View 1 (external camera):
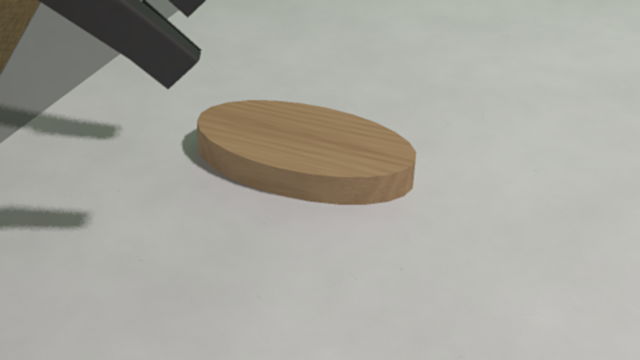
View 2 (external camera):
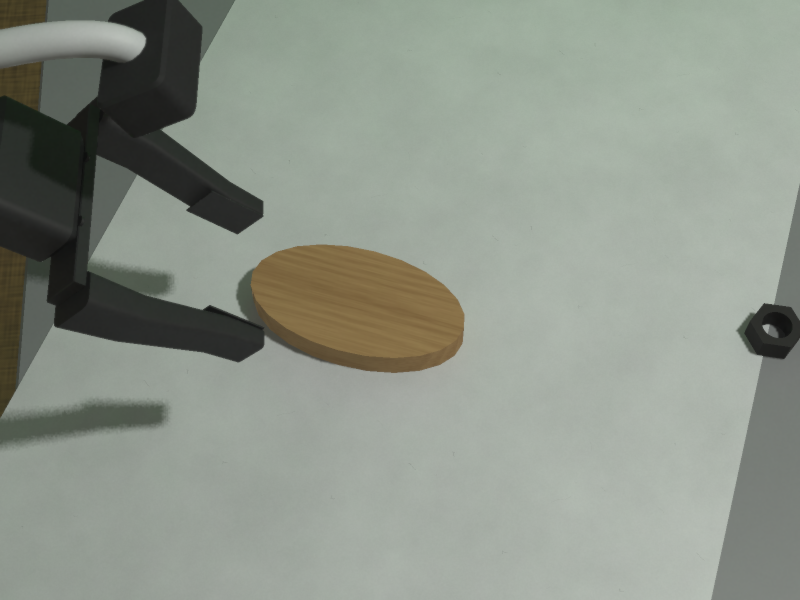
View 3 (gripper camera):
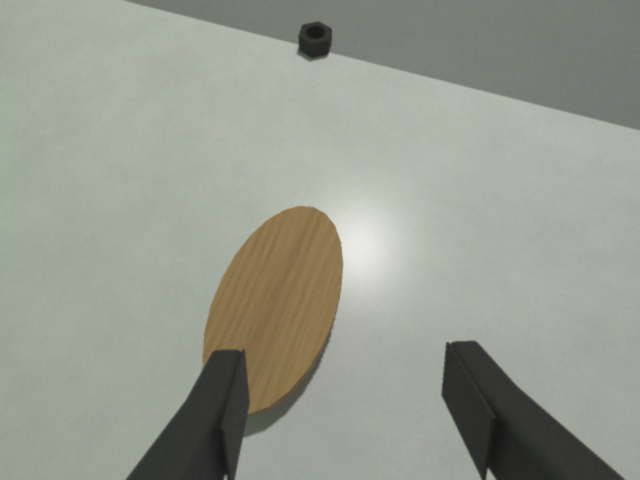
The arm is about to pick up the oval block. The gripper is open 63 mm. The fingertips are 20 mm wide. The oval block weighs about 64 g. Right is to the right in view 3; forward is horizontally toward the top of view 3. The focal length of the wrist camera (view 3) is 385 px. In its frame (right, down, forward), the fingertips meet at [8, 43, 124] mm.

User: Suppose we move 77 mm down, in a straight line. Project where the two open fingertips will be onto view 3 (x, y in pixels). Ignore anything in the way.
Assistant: [272, 397] and [398, 392]

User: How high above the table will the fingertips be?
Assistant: 13 mm

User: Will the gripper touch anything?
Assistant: Yes.

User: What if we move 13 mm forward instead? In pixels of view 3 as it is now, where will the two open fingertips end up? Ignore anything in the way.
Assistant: [251, 334] and [437, 327]

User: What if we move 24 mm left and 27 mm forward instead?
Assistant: [185, 294] and [363, 288]

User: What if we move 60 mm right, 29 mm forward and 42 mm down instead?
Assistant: [401, 320] and [539, 315]

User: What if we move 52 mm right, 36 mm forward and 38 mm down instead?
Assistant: [382, 302] and [521, 298]

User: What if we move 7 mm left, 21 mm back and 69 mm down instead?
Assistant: [253, 447] and [391, 441]

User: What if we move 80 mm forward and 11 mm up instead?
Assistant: [260, 156] and [421, 152]

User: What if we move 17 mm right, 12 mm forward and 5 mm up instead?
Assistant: [300, 336] and [493, 329]

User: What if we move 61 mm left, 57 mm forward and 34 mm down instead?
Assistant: [138, 258] and [274, 253]
